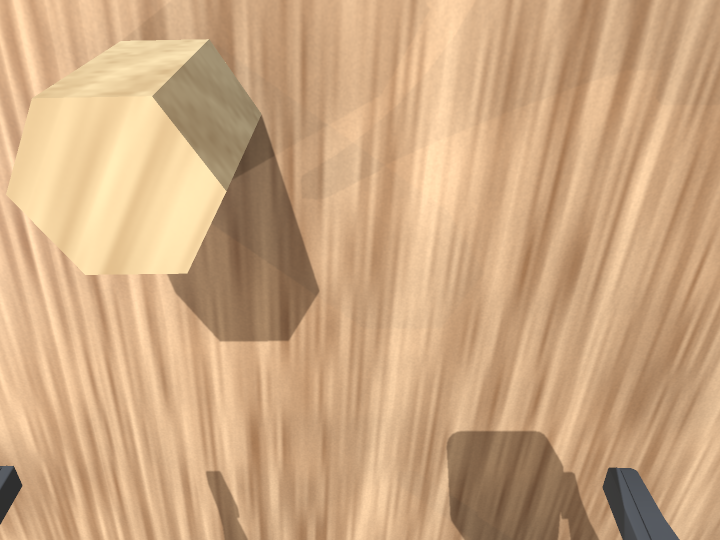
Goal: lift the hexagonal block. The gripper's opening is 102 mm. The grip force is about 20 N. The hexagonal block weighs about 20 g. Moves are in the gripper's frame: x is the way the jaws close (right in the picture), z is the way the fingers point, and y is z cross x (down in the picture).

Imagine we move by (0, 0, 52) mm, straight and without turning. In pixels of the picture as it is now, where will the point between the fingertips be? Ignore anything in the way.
(326, 303)

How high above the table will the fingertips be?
7 mm

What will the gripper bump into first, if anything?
Nothing
